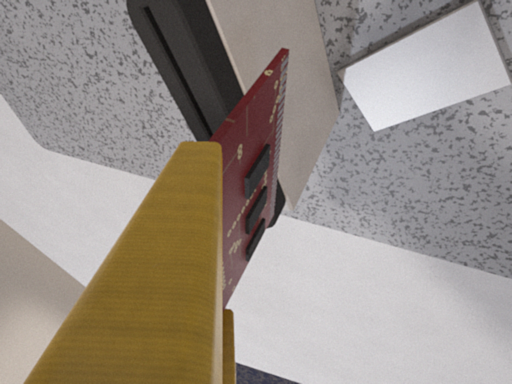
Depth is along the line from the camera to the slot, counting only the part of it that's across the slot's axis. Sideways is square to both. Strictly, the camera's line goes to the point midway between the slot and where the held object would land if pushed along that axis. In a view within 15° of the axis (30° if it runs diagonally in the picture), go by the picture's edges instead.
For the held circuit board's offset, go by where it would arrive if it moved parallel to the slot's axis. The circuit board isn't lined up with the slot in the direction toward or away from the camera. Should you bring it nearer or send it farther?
Farther
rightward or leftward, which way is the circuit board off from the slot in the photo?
rightward
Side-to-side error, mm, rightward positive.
24.6 mm
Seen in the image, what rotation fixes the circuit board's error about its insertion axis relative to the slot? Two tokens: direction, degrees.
anticlockwise 23
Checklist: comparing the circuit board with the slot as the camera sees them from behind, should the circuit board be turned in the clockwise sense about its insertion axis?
No
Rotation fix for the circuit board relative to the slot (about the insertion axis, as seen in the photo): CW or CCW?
CCW
